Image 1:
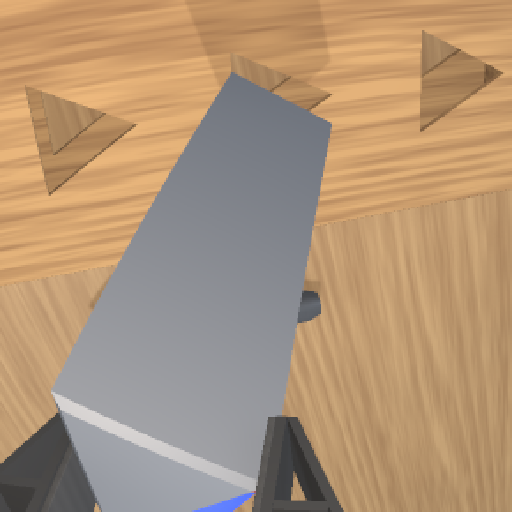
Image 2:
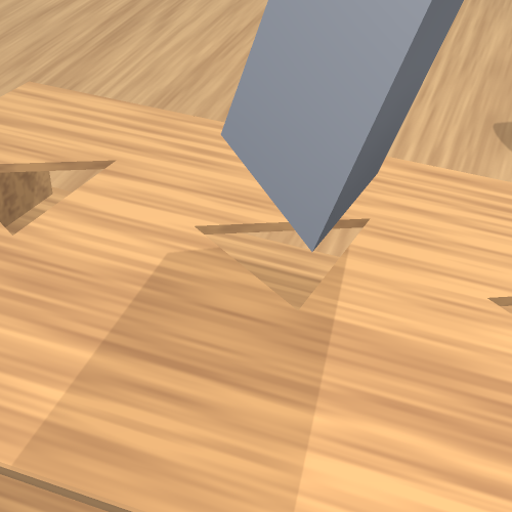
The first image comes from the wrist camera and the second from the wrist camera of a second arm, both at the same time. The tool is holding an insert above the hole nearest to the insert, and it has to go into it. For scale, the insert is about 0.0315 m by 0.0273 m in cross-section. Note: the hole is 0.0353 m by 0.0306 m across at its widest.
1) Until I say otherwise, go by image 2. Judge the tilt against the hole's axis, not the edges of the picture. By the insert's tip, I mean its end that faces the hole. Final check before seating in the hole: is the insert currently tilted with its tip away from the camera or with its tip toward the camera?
It is tilted with its tip 10° away from the camera.
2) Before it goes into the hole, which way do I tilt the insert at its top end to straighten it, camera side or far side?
Far side
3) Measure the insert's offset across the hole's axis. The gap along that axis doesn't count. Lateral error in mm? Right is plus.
2.8 mm
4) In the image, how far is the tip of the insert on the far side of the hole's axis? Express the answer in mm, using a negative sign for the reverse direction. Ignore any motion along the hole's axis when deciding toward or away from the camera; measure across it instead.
-0.7
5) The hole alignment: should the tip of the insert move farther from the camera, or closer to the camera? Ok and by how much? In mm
Farther, 0.7 mm
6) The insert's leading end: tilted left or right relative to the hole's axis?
Left
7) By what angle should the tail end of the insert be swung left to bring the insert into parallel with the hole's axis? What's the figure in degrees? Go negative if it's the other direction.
+19
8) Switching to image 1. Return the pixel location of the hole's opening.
(268, 103)
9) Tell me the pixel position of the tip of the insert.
(268, 122)
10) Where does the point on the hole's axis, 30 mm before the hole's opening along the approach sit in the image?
(292, 141)
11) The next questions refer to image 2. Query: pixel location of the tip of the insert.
(302, 189)
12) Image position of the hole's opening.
(287, 249)
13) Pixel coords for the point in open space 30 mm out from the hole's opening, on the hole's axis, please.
(287, 103)
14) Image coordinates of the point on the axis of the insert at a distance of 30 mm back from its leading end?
(362, 53)
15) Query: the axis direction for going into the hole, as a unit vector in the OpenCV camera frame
[-0.04, 0.83, 0.55]
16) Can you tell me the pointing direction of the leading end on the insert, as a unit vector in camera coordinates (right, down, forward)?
[-0.37, 0.69, 0.62]
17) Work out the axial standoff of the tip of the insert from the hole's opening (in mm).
13.3 mm
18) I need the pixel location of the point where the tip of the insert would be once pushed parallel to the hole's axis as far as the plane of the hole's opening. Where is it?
(302, 251)
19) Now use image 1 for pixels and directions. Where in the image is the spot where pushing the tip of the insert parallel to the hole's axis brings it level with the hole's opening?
(259, 106)
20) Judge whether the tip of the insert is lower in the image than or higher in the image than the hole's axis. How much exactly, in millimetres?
Lower, 0.5 mm
